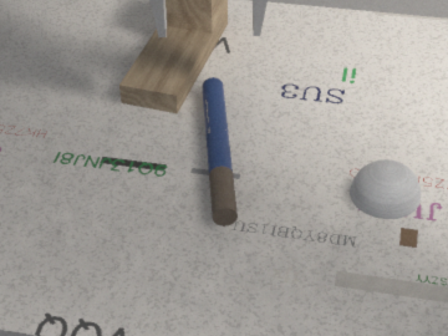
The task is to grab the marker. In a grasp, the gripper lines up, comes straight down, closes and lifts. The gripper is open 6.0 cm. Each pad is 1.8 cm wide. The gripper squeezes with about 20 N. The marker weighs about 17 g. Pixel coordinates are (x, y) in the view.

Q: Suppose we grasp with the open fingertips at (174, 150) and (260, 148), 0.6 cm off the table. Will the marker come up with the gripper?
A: Yes.
